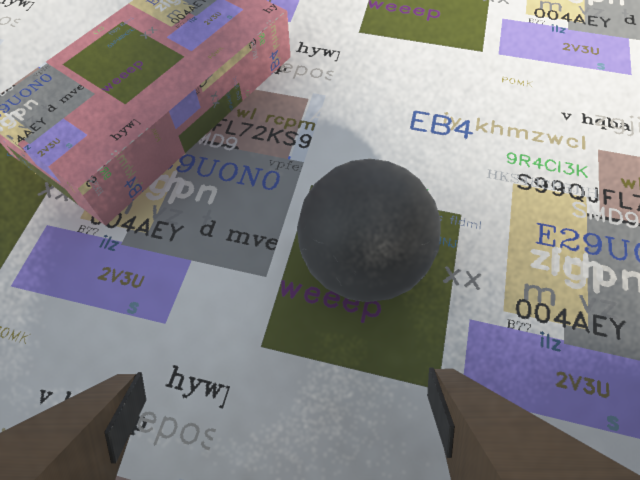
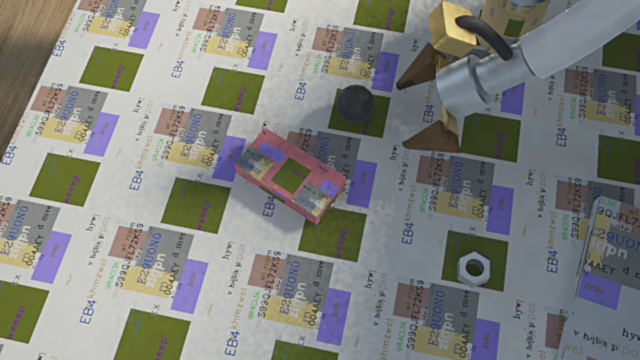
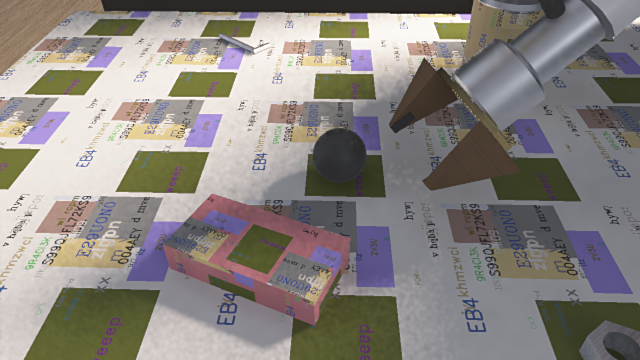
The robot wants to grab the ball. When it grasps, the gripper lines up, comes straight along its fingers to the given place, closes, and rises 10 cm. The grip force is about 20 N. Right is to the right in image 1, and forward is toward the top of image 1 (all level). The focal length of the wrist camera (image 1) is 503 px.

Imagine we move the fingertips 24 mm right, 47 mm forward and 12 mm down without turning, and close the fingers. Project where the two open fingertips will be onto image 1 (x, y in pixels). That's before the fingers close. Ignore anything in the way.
(251, 250) and (478, 246)

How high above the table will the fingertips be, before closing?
21 mm

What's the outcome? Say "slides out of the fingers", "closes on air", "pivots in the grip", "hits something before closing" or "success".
success

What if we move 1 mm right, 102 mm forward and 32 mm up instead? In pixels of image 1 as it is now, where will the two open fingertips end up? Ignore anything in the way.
(169, 26) and (413, 21)

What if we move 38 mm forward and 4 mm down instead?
(169, 264) and (412, 260)

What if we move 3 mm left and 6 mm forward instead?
(136, 364) and (413, 360)

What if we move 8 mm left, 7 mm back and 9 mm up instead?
(93, 407) and (402, 402)

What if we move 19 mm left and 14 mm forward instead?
(85, 333) and (354, 329)

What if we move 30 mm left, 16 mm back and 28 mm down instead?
(65, 461) and (316, 458)
